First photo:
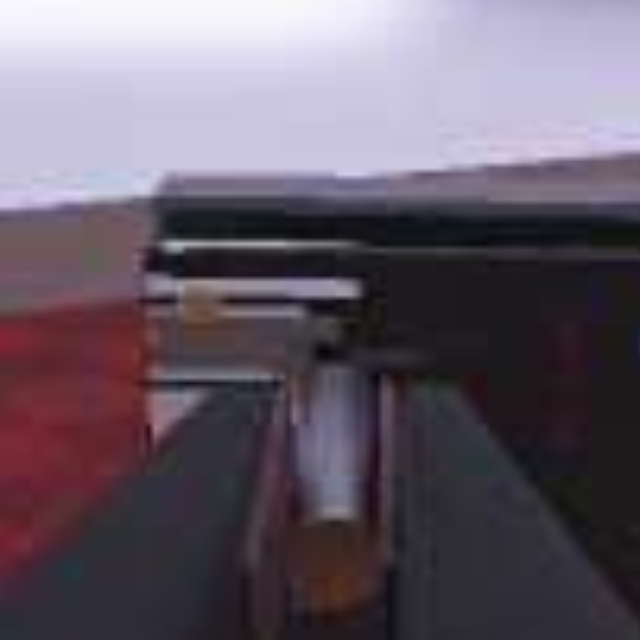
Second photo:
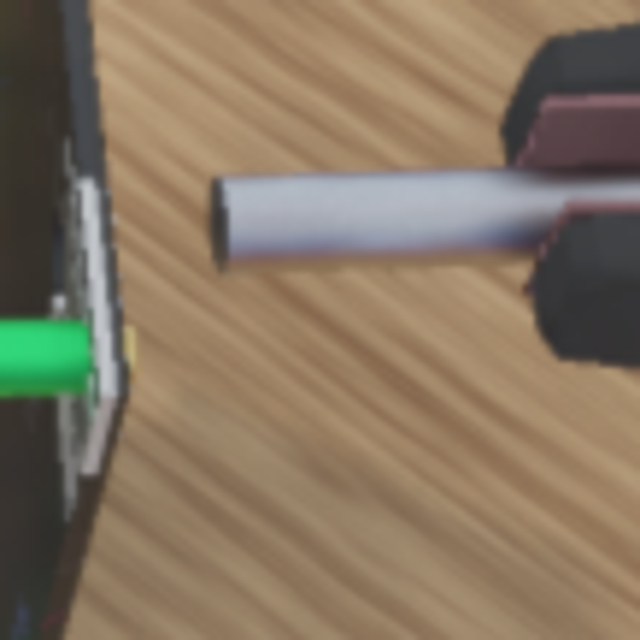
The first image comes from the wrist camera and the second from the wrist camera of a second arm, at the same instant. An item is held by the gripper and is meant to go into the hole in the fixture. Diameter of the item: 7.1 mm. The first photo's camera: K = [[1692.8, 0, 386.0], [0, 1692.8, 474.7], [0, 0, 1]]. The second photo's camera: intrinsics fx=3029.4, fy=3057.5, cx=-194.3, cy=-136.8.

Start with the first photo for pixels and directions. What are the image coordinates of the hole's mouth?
(317, 382)

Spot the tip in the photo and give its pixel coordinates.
(332, 397)

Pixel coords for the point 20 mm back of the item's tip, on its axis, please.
(333, 475)

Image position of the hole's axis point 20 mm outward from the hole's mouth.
(309, 447)

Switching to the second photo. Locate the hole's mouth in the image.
(87, 258)

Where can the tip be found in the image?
(218, 225)

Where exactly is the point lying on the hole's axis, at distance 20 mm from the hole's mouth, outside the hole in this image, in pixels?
(360, 254)

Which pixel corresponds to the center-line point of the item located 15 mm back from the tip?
(420, 218)

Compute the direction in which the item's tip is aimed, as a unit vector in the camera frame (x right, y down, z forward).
[-1.00, 0.02, -0.09]

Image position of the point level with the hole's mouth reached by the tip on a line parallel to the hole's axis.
(87, 227)

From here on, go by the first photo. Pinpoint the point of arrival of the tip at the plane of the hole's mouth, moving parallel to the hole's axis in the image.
(335, 368)

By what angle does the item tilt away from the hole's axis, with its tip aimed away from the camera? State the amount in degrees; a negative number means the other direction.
-1

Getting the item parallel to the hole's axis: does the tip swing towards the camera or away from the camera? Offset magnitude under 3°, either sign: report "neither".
neither

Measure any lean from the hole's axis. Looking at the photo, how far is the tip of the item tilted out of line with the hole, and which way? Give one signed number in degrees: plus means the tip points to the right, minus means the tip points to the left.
-2°

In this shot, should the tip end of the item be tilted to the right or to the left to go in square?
It should be tilted to the right.

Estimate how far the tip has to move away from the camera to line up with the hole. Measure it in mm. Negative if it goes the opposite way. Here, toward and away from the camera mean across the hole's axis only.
+1.6

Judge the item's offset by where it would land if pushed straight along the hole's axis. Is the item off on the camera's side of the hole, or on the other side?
the camera's side
